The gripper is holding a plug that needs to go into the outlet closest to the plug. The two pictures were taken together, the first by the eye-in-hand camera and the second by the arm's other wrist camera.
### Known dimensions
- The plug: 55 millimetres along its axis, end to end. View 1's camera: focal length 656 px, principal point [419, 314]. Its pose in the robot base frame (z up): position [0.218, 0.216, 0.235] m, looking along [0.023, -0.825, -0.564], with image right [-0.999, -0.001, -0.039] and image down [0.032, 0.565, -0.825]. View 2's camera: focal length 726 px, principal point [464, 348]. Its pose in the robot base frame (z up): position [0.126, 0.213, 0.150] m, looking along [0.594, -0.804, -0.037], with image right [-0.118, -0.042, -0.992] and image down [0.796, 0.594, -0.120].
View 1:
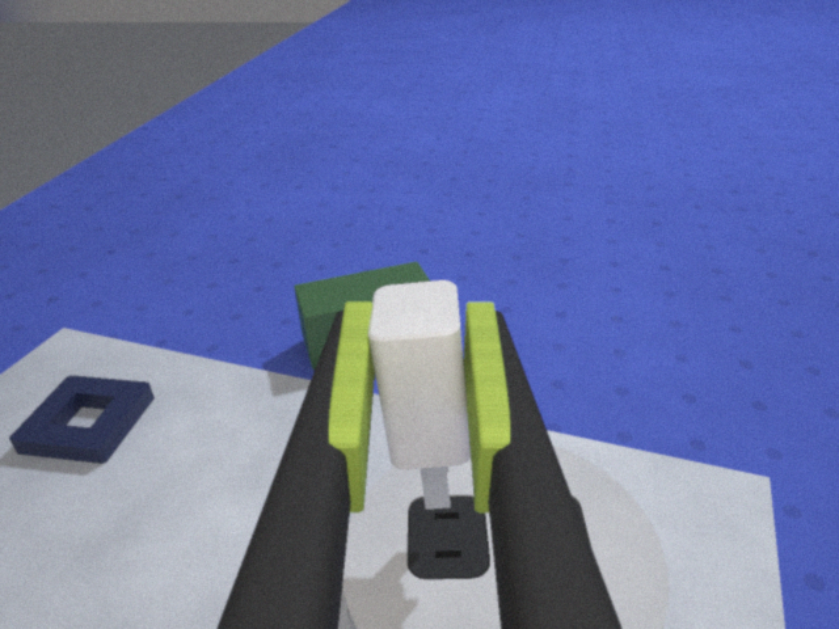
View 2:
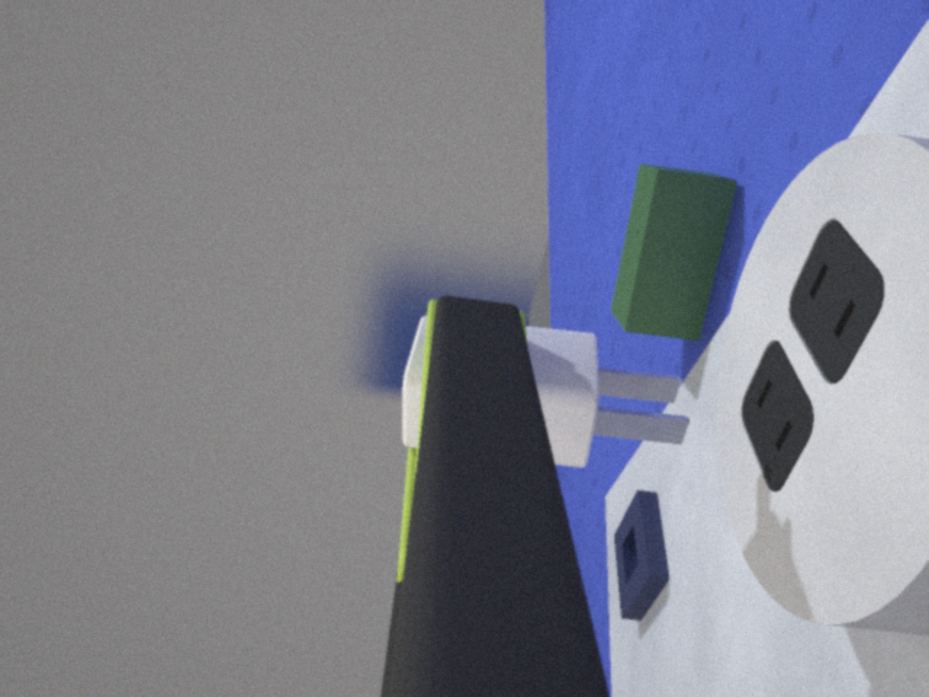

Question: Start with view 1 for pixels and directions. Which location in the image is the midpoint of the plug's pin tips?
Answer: [437, 489]
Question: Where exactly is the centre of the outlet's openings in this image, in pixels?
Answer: [447, 534]
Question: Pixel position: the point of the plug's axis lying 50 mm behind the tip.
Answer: [416, 327]
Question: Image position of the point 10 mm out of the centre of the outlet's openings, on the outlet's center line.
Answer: [446, 510]
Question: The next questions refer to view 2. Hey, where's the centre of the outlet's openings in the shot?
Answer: [773, 413]
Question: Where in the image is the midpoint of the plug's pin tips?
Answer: [682, 409]
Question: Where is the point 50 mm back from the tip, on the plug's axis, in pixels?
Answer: [439, 382]
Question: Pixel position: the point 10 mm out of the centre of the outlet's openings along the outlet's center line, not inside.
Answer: [725, 408]
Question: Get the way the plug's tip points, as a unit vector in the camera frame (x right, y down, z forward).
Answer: [0.99, 0.11, -0.07]
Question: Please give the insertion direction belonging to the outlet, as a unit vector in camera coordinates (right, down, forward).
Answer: [0.99, 0.12, 0.04]
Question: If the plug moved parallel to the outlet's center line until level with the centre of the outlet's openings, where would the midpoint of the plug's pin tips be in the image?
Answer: [768, 420]
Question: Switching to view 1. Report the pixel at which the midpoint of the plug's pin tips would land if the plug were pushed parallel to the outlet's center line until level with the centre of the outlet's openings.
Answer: [439, 532]
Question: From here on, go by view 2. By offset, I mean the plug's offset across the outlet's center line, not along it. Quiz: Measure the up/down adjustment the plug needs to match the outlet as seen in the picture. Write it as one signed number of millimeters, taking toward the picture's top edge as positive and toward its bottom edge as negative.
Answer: +1 mm
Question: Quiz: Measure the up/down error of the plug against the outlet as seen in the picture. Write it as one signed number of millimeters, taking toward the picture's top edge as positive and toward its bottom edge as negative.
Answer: -1 mm
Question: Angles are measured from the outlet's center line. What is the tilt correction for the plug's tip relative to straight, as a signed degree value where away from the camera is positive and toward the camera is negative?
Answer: +6°
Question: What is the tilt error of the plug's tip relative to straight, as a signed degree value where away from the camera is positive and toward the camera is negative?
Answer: -6°
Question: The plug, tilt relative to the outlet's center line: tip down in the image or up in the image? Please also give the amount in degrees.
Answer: 0°
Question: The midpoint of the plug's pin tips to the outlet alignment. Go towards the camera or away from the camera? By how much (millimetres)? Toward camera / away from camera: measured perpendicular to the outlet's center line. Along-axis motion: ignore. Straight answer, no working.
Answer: Towards, 2 mm
